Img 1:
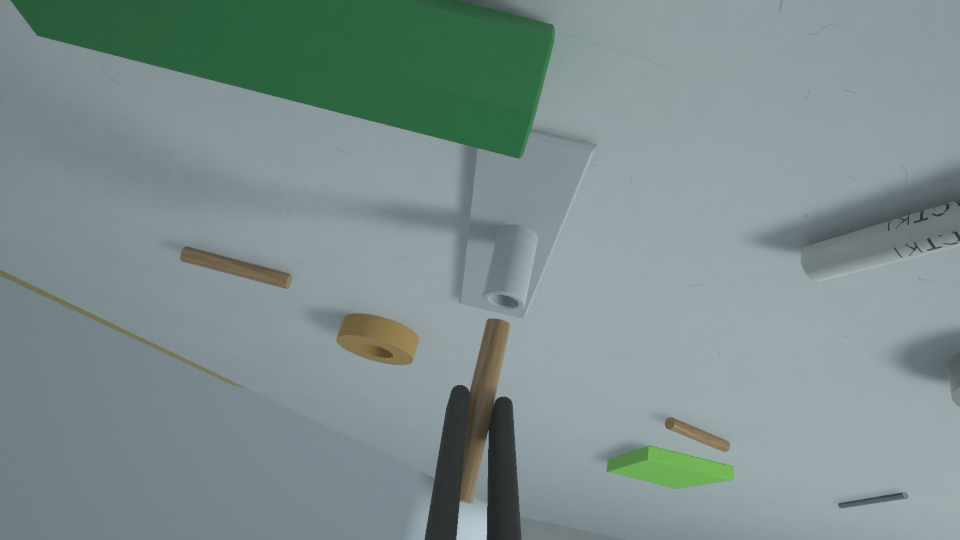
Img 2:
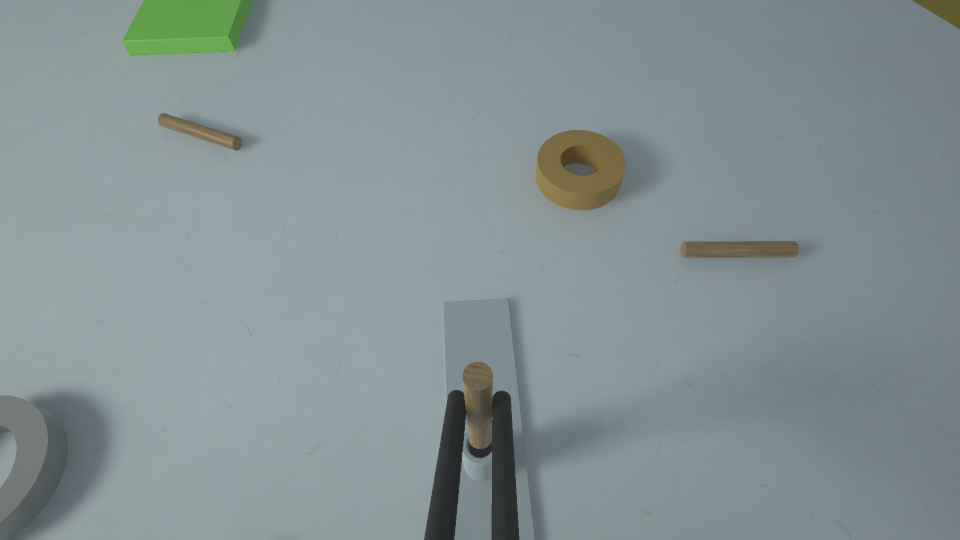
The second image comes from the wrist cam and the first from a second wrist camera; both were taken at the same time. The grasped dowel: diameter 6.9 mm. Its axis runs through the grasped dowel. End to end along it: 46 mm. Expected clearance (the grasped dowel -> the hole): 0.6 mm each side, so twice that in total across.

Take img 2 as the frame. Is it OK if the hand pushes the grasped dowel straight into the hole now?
Yes. It's lined up and straight, so push it straight in.
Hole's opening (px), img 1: [503, 301]
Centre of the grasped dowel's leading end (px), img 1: [498, 323]
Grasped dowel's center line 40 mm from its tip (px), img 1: [464, 473]
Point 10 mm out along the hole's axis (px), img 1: [496, 334]
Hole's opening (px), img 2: [480, 443]
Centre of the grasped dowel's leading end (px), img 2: [480, 437]
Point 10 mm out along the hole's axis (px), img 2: [480, 434]
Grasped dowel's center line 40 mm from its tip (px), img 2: [478, 386]
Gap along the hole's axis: 6.8 mm
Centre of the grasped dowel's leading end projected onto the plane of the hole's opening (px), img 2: [480, 443]
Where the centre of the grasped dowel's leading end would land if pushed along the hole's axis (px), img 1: [503, 301]
